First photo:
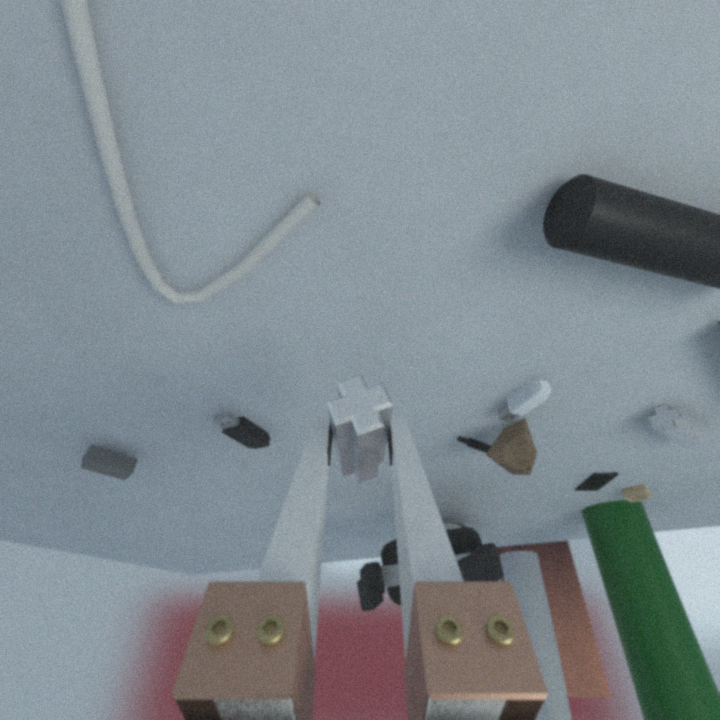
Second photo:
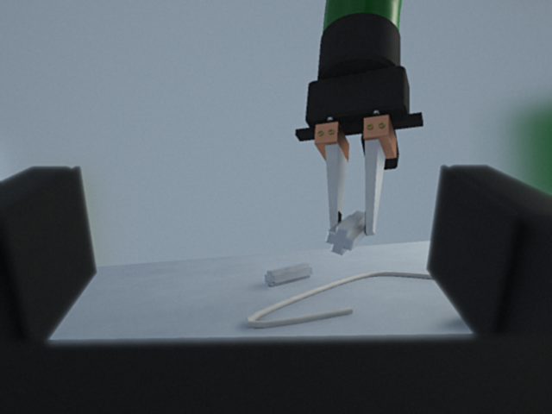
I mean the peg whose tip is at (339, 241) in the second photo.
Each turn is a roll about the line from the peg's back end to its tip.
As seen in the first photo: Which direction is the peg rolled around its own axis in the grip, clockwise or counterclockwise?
Counterclockwise
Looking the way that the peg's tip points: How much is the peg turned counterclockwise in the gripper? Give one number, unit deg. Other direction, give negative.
20.7
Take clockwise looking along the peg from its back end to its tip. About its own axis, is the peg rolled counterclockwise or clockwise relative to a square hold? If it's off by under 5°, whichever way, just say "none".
Counterclockwise
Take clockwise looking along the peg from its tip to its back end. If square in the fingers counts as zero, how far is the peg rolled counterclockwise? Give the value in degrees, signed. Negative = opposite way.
-20.7
